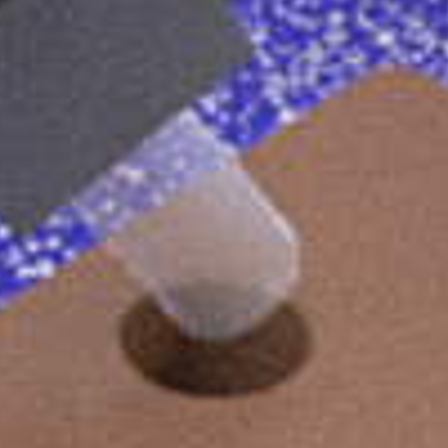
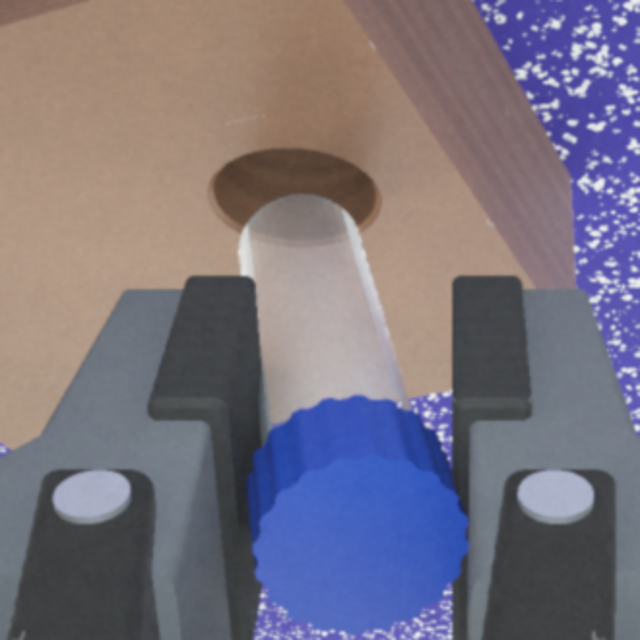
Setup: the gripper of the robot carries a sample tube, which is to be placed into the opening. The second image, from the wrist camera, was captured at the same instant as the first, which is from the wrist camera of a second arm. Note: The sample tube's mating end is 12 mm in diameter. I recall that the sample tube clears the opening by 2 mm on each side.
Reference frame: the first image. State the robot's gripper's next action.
Swing the sample tube's rear end 33° to the right and 5° away from the viewer, pivoting on its tip. Move the sample tube 0.0022 m to the left and 0.0016 m toward the viewer. Then slide it straight in.
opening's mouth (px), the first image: (217, 333)
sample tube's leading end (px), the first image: (243, 286)
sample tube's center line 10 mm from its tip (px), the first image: (176, 210)
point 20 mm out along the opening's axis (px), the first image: (217, 132)
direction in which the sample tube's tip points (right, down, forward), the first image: [0.56, 0.54, 0.63]
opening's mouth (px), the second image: (294, 200)
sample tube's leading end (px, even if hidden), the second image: (299, 246)
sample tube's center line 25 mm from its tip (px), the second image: (325, 370)
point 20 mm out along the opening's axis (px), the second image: (282, 380)
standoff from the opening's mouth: 0.0037 m
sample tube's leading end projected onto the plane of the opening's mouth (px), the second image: (301, 215)
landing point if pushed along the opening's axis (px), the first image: (243, 322)

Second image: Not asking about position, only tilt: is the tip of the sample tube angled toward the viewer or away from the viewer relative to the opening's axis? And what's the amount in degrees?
33° away

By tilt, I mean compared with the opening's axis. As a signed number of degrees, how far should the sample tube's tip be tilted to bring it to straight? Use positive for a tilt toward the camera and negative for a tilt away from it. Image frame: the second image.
+33°
